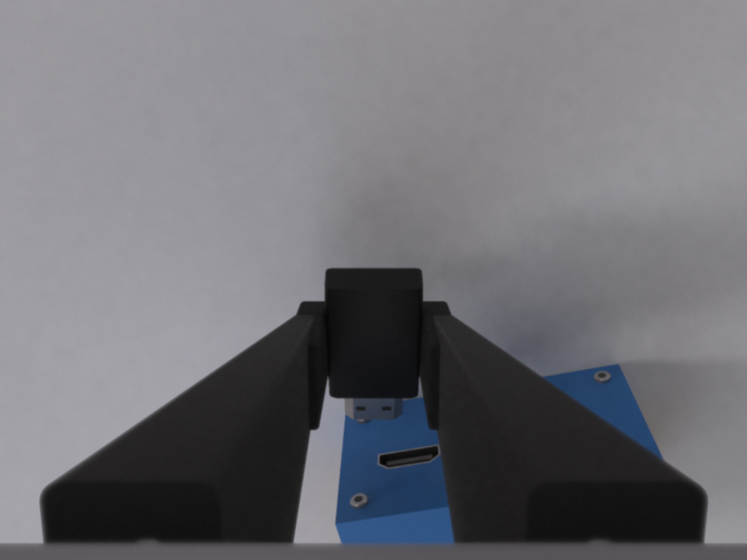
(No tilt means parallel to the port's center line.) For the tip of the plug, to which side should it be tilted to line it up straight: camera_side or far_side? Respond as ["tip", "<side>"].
["tip", "camera_side"]
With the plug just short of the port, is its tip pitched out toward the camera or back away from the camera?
Back away from the camera
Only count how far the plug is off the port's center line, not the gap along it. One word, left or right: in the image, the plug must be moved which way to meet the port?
right
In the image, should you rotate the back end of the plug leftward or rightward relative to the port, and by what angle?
Leftward, 10°
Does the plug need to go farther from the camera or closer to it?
Closer to the camera, by 5.4 mm.
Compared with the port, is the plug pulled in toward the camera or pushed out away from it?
Pushed out
